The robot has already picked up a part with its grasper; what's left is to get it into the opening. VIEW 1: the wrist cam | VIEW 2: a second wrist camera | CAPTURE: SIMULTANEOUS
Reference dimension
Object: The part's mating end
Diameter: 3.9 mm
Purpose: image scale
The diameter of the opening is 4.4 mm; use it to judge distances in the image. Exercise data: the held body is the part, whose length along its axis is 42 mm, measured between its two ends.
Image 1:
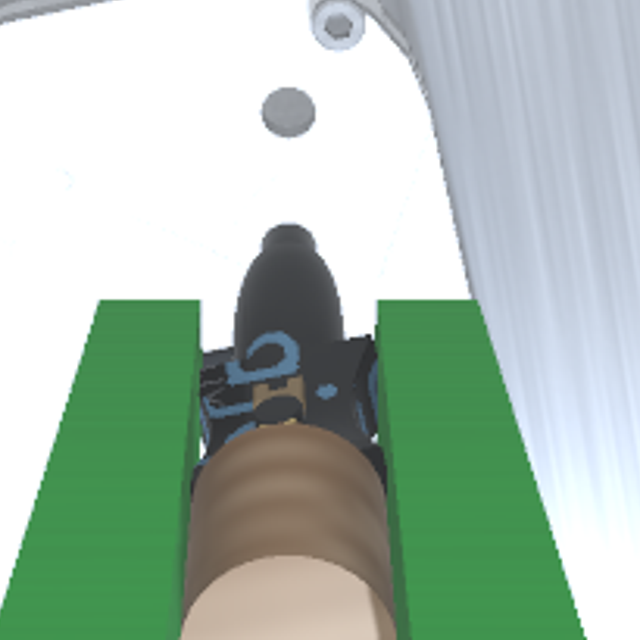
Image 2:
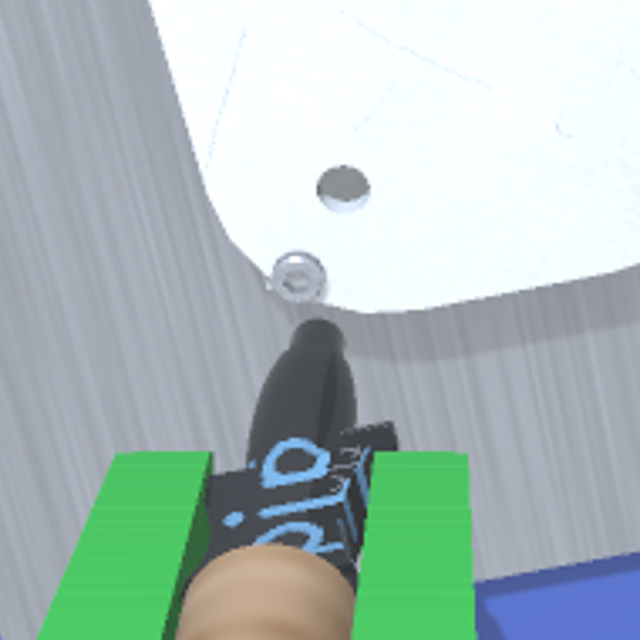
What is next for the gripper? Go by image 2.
It's lined up and straight, so slide it straight in.
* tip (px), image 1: (288, 247)
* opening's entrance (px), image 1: (288, 112)
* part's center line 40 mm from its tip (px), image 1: (288, 619)
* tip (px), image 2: (318, 340)
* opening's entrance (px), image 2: (343, 189)
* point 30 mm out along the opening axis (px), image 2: (310, 388)
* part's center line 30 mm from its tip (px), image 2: (273, 609)
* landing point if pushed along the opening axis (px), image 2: (343, 189)
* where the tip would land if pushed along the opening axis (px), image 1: (288, 112)
